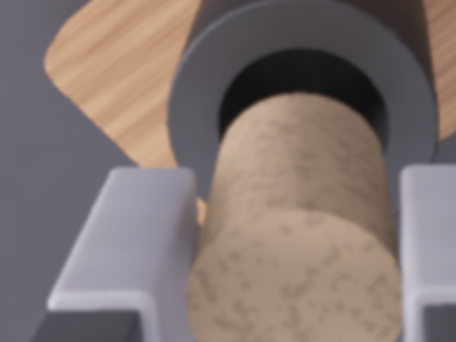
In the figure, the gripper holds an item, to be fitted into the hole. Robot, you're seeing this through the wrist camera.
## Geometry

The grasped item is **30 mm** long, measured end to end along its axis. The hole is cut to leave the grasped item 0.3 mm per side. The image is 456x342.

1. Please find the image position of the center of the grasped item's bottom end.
[302, 168]

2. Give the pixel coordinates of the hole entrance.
[304, 128]

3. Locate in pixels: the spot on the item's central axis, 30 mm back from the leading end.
[297, 304]

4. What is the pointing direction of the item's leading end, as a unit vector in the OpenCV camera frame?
[-0.12, -0.54, 0.83]

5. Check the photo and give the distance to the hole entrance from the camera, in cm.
16.5 cm

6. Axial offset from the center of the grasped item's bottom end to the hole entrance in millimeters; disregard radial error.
8.2 mm

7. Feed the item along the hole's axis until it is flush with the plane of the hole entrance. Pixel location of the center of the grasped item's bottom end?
[305, 141]

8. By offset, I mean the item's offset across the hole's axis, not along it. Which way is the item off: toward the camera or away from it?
Away from the camera, 1.8 mm.

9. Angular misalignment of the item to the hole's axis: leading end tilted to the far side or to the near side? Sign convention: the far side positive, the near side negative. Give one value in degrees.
-3

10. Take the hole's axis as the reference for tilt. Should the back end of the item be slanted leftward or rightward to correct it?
It should be slanted leftward.

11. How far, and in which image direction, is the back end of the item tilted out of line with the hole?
2° to the right

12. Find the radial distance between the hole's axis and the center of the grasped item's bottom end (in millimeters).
1.8 mm
